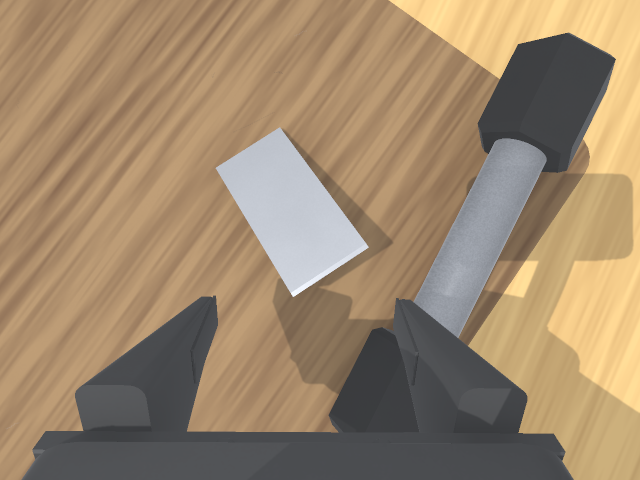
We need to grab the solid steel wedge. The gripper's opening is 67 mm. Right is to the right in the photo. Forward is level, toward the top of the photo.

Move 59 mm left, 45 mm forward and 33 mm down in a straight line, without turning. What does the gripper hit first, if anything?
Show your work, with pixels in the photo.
Path of the gripper's tip: (306, 311) to (176, 203)
Height above the table: 49 mm to 16 mm
After 33 mm, a finger hits the solid steel wedge at (330, 272).
Answer: The solid steel wedge
